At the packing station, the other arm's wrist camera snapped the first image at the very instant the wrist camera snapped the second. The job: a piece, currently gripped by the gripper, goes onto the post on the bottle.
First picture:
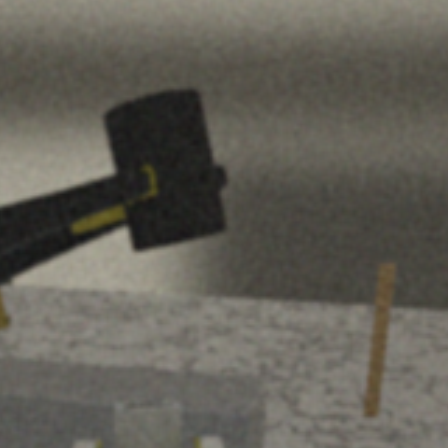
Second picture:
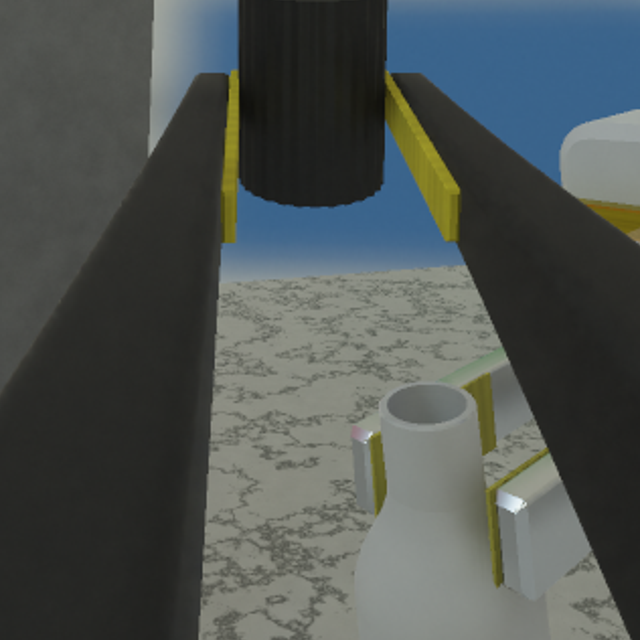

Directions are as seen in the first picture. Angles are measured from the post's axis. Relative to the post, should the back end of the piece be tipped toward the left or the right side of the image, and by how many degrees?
Toward the right side, 11.4 degrees
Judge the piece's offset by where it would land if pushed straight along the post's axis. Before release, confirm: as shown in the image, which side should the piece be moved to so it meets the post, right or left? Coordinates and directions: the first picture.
Left
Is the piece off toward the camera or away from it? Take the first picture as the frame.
away
